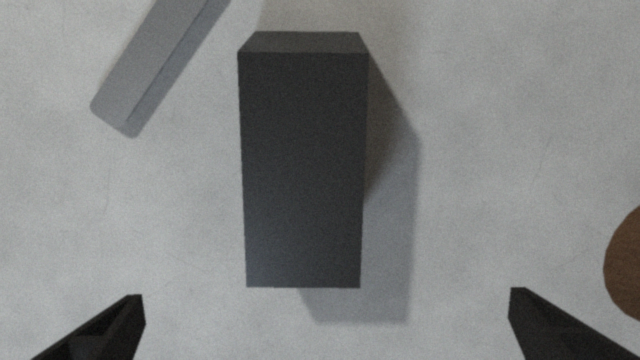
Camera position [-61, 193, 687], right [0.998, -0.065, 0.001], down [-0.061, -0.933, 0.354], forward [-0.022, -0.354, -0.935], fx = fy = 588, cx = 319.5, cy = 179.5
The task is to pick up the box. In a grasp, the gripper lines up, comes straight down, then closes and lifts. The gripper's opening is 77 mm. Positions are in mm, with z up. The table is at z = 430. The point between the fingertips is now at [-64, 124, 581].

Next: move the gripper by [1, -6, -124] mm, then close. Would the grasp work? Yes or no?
Yes

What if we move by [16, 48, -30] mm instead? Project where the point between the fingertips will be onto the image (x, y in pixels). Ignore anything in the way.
[383, 48]

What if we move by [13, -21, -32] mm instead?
[378, 303]
